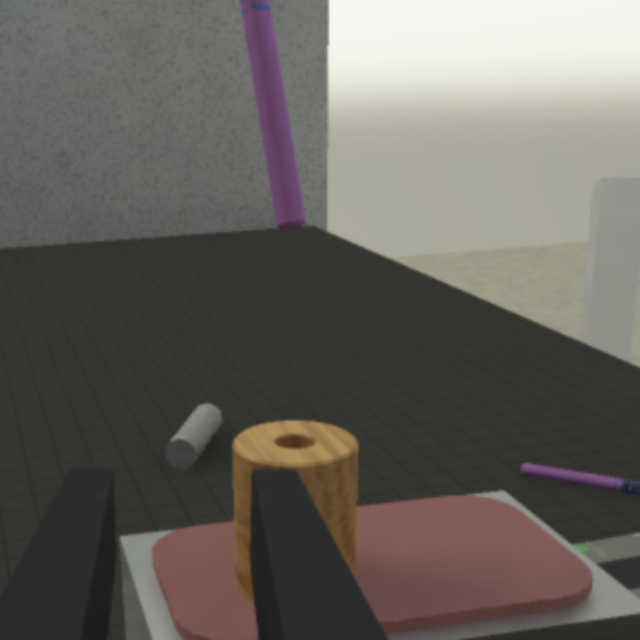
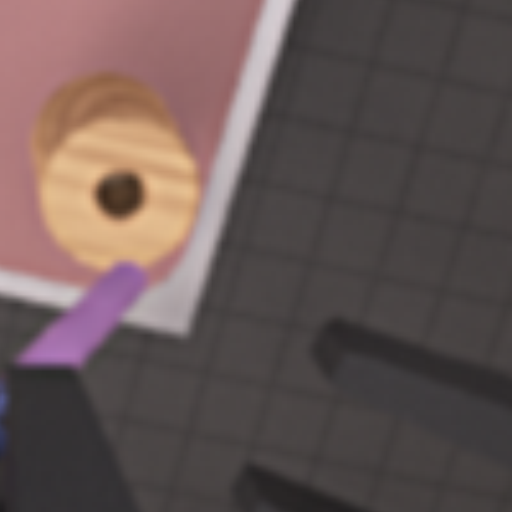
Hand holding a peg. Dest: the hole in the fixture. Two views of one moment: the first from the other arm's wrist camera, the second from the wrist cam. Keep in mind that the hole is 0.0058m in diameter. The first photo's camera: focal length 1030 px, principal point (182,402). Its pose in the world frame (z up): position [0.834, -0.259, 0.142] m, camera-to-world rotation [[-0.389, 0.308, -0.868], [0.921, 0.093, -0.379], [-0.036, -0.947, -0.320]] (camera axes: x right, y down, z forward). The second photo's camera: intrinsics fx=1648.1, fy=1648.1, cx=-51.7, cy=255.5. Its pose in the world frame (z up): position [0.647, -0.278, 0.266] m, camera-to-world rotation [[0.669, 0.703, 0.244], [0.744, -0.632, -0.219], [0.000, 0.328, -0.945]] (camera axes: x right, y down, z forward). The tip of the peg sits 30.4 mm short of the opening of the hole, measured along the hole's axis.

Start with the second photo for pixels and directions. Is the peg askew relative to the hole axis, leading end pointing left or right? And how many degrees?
20° right
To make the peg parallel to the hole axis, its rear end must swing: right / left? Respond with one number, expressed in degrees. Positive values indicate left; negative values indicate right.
-20
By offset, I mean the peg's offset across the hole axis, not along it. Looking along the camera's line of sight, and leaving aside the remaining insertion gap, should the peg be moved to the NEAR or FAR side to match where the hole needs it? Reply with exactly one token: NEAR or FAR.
FAR
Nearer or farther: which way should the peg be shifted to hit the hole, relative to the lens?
Farther
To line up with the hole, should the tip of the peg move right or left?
right
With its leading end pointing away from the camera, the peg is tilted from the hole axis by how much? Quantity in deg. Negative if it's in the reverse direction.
9
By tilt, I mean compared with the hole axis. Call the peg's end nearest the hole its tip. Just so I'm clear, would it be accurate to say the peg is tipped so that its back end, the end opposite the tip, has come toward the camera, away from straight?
Yes
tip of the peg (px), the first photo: (292,228)
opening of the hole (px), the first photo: (294,440)
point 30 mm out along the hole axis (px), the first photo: (294,234)
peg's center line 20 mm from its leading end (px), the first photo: (268,86)
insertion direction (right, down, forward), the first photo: [0.04, 0.95, 0.32]
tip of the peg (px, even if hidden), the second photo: (128,278)
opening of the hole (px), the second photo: (121,195)
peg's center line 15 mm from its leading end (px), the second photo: (82,327)
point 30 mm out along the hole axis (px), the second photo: (152,287)
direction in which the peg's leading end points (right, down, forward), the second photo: [0.36, -0.27, 0.89]
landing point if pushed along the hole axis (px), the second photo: (100,186)
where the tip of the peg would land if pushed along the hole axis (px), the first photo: (292,434)
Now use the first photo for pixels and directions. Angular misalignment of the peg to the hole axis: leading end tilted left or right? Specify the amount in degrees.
9° right
